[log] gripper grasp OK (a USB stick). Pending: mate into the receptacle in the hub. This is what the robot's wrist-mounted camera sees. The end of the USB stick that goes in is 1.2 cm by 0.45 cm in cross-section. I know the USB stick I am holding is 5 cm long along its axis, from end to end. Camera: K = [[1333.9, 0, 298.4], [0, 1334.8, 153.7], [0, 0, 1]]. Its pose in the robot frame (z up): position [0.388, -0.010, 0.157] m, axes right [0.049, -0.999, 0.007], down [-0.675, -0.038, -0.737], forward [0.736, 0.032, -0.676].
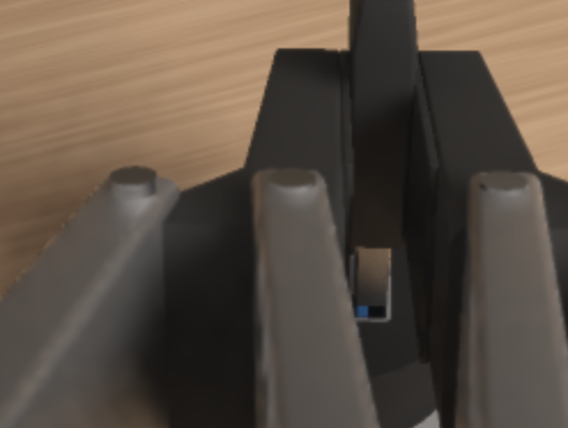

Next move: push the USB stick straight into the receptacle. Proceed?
Yes. It's lined up and straight, so slide it straight in.
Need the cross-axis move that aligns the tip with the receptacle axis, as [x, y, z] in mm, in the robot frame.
[0.1, 0.0, 0.0]
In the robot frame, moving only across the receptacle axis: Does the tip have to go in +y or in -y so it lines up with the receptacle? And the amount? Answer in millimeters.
0 mm
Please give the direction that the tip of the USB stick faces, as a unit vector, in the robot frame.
[-0.04, -0.01, -1.00]
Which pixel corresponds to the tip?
(370, 275)
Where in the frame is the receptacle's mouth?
(369, 287)
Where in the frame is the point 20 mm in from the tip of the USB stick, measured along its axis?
(375, 168)
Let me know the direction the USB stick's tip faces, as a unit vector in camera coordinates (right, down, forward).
[0.00, 0.76, 0.64]
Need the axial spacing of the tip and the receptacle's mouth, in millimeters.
2
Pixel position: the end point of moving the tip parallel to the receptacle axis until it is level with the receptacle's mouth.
(369, 287)
